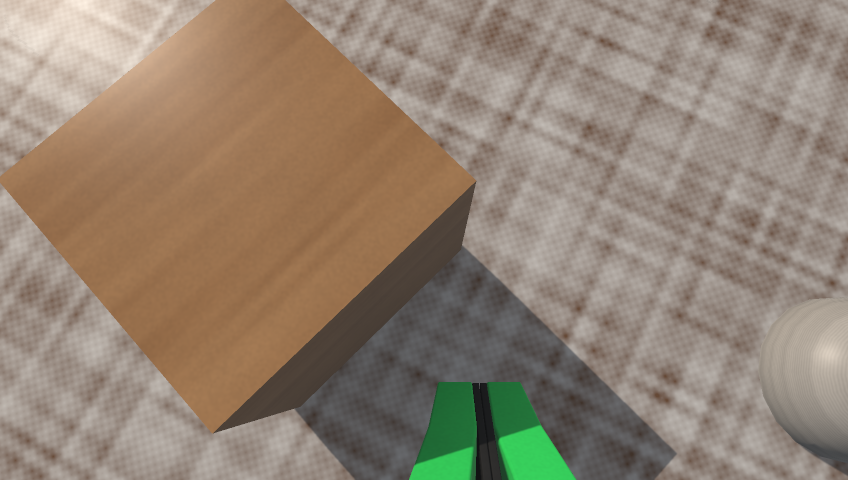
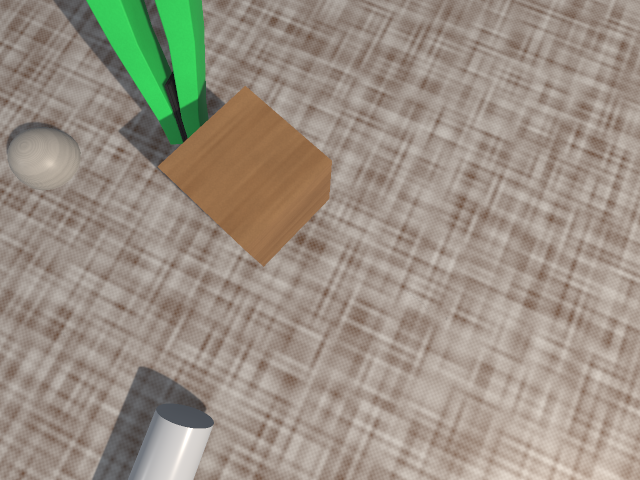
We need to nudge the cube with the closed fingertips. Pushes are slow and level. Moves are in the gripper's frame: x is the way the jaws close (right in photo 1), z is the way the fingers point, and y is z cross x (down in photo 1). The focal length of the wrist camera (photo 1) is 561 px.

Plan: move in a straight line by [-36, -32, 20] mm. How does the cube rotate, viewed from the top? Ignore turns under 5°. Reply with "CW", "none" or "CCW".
none
